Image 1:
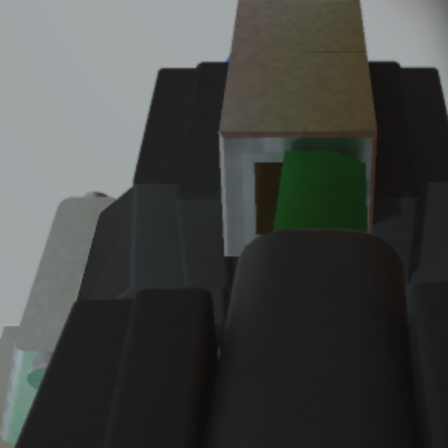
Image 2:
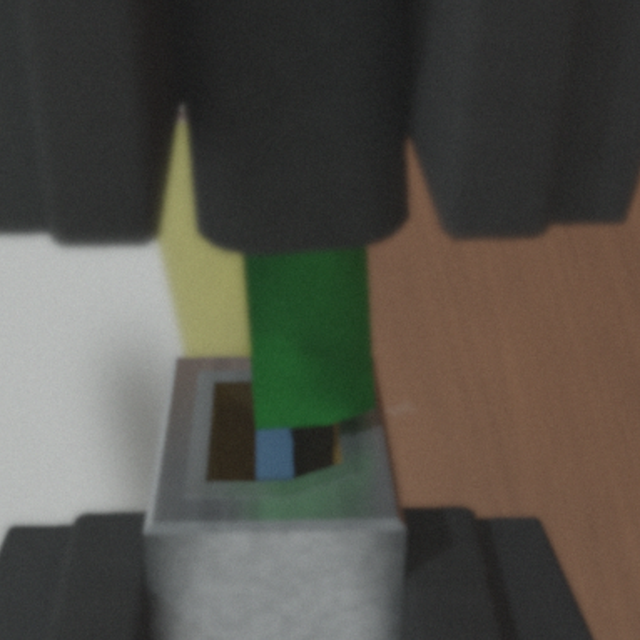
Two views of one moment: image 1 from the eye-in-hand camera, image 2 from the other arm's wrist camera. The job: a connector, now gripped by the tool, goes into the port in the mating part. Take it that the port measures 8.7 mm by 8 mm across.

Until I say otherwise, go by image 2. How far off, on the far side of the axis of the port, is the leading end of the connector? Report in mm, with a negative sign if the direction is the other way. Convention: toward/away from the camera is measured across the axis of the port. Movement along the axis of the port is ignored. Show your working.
Image 2: leading end at (313, 389), port at (274, 427)
Image 1: leading end at (325, 187), port at (298, 198)
Let g be the gap along the axis, d the offset away from image 2's camera, and s the offset to the right in image 2
s ≈ 2.4 mm
In image 2 it looks 2.2 mm out along the axis: 0.75 g + 0.67 d - 0.02 s = 2.2
In image 1 it looks -0.9 mm out along the axis: 0.69 g - 0.73 d + 0.02 s = -0.9
Solving: g = 1.0 mm, d = 2.2 mm
So: 2.2

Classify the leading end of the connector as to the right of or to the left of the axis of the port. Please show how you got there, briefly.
Leading end at (313, 389), port at (274, 427)
Gap along the axis ≈ 1.0 mm
Pushed straight in, it lands at (312, 402)
Its miss has a component of 38.6 px right
Scale that way ≈ 15.79 px/mm
Offset = 38.6 / 15.79 = 2.4 mm
So: right

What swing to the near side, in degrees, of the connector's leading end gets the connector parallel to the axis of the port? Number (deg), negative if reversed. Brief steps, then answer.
If it were straight, the connector would be seen about 50° from end-on
It's seen about 57° from end-on
Its back end leans 57 - 50 = 7° to the far side, so its leading end points to the near side
So: -7

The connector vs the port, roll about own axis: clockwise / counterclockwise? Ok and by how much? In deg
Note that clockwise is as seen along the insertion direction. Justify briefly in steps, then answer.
Across its leading end, its midline runs from (256, 394) to (369, 385)
Matched to the port, that would run from (256, 393) to (369, 386)
So it's rolled about 1° counterclockwise
So: 1° counterclockwise

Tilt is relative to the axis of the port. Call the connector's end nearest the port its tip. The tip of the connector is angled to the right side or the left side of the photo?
It is angled to the right side.

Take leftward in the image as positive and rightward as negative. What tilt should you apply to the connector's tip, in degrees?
4°

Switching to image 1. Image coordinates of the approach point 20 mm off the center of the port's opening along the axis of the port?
(296, 408)

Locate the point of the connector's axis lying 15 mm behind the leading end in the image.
(318, 317)

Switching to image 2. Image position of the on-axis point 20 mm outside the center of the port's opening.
(271, 132)

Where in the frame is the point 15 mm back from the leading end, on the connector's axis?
(298, 169)

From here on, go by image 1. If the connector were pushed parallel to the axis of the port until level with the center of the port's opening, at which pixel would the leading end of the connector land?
(325, 179)

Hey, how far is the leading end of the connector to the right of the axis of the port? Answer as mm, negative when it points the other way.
2.6

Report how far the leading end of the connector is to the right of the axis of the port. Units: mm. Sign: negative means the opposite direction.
2.6
